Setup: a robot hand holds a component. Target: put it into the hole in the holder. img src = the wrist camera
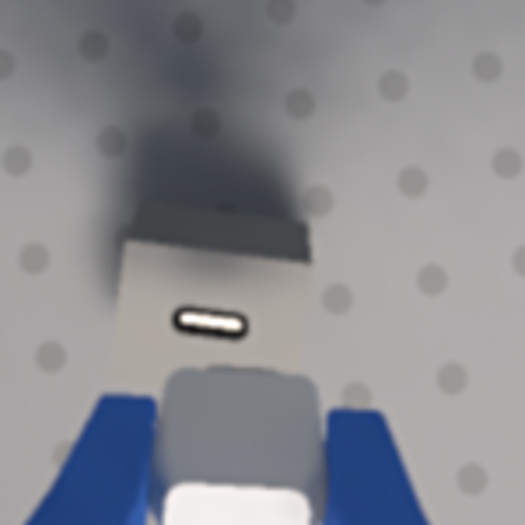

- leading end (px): (241, 378)
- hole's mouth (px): (210, 323)
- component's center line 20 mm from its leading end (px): (238, 457)
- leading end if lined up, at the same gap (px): (204, 374)
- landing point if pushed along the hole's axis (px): (243, 327)
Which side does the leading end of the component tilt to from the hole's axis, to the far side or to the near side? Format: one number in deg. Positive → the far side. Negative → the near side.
+0.2
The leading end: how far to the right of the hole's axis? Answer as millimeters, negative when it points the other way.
+3.8
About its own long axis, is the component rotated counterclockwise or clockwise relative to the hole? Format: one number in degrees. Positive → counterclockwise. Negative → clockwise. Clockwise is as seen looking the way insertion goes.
+3.9
